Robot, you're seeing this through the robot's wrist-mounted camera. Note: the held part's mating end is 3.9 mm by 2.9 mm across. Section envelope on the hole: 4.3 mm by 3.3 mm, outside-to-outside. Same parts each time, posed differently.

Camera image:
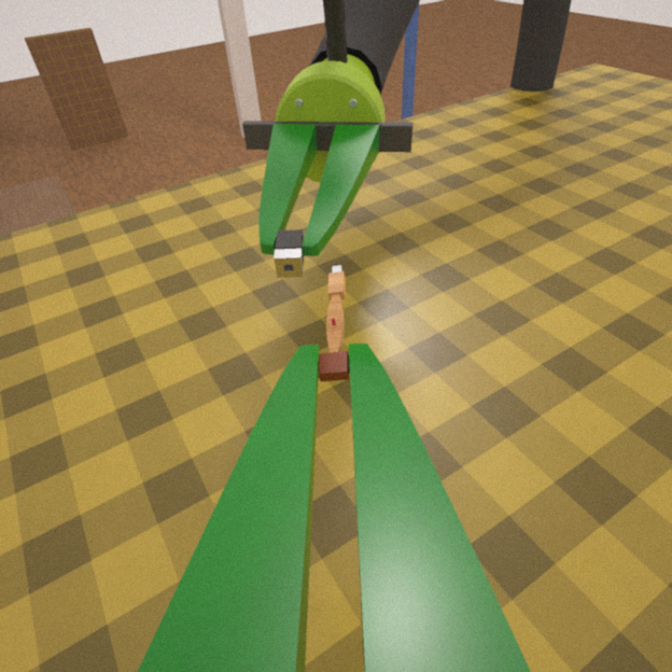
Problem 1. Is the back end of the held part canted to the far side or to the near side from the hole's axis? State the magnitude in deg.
Far side, 2 degrees
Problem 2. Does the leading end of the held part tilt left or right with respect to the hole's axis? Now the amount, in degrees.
Right, 2 degrees
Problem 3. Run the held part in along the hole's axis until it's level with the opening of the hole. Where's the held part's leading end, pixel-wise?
(337, 267)

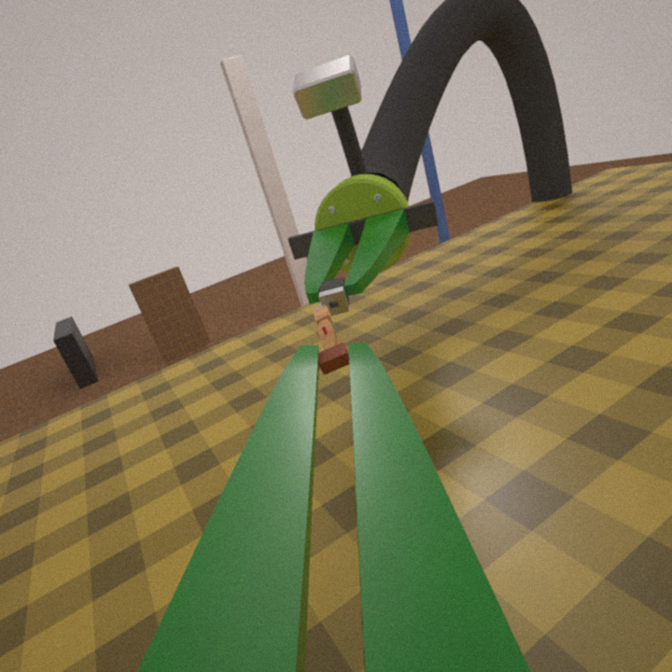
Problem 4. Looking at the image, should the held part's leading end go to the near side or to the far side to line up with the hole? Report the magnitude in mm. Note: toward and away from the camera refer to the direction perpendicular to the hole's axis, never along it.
Near side, 2.7 mm
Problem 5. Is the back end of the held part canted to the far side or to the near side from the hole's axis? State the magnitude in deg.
Near side, 3 degrees
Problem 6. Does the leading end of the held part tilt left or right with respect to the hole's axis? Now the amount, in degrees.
Left, 7 degrees
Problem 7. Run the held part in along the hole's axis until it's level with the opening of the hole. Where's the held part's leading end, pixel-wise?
(320, 308)
